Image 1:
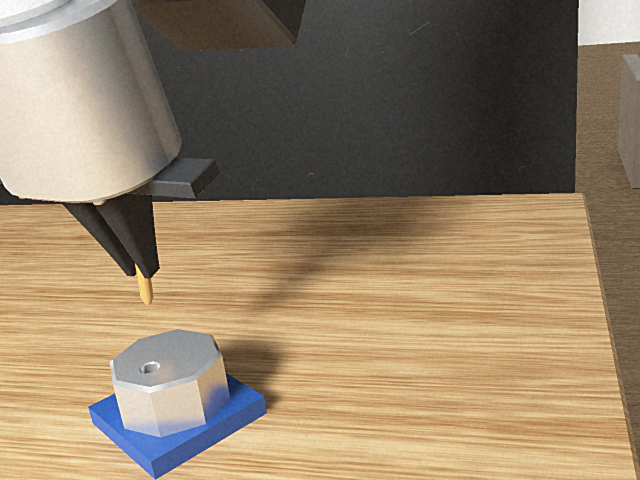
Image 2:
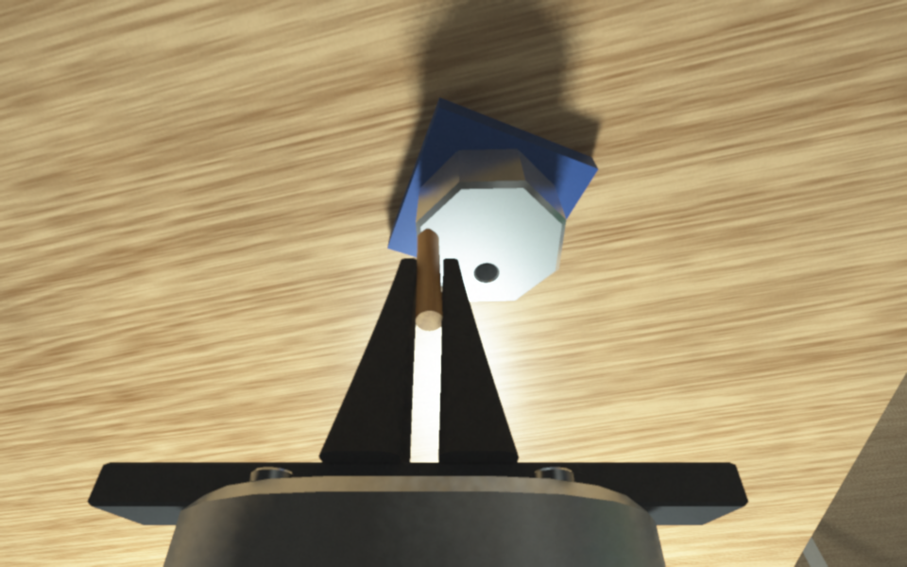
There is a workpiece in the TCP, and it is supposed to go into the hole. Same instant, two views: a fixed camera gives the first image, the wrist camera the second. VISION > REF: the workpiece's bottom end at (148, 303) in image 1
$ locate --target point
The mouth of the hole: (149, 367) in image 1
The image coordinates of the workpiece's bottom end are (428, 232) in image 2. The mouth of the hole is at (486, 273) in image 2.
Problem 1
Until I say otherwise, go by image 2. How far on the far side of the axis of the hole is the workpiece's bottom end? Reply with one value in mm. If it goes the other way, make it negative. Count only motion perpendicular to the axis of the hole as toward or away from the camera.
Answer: -22.6

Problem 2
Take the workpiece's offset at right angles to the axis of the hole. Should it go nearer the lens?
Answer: No
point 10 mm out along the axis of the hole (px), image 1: (143, 343)
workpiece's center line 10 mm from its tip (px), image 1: (144, 280)
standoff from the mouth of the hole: 12.6 mm
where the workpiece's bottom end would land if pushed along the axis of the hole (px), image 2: (430, 205)
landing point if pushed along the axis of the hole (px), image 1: (154, 331)

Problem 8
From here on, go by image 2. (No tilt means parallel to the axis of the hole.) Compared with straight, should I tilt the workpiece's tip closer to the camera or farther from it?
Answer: Closer to the camera.

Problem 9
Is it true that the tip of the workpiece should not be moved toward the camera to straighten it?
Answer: No

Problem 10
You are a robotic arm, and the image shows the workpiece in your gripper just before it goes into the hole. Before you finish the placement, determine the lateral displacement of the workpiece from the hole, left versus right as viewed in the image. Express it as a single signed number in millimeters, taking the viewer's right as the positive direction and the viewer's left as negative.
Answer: -14.9 mm
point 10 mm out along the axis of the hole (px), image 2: (488, 296)

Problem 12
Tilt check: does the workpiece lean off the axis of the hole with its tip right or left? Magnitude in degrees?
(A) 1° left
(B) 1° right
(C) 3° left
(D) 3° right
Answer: C

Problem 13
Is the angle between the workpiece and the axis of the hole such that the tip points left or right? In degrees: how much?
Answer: left, 3°
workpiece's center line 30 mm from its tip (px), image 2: (429, 317)
